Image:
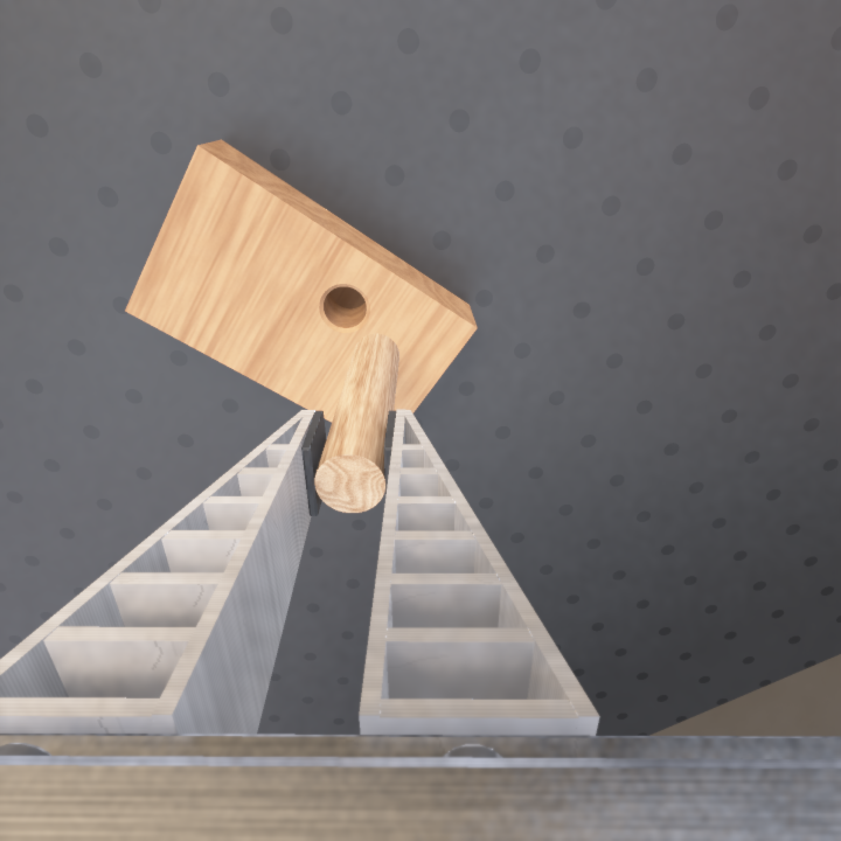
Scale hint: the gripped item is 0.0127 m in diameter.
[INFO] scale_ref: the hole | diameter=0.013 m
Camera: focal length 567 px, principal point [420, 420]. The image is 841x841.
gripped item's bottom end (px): [376, 355]
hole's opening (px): [344, 309]
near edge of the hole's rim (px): [347, 288]
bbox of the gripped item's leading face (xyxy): [354, 333, 399, 376]
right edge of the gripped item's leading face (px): [399, 359]
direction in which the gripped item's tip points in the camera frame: [0.01, -0.47, 0.88]
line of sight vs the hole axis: 19 degrees
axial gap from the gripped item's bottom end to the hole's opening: 18.2 mm
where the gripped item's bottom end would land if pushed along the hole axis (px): [378, 331]
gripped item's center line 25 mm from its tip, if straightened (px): [373, 396]
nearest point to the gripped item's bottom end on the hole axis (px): [339, 330]
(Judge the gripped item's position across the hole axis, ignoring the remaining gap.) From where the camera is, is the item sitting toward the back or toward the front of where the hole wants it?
back
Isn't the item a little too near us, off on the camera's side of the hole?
No
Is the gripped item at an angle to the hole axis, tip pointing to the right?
yes
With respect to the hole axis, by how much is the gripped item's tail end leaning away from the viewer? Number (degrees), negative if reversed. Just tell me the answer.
-1
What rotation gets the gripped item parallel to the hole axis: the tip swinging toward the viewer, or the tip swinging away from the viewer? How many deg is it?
1 degree toward
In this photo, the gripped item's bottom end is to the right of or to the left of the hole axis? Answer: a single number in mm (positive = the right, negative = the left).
11.2
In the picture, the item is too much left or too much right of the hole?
Too much right
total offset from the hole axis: 12.3 mm
